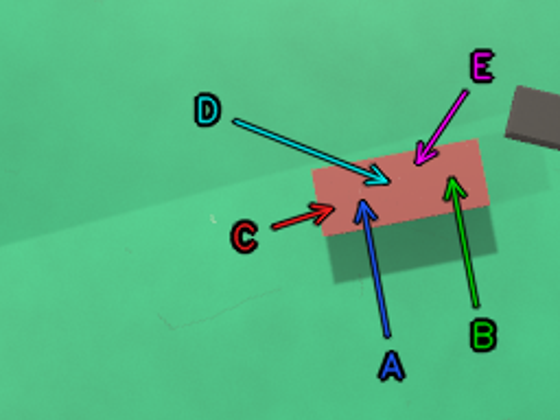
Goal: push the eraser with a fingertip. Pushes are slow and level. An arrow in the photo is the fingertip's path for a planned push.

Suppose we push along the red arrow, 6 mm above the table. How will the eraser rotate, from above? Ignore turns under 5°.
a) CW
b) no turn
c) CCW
b
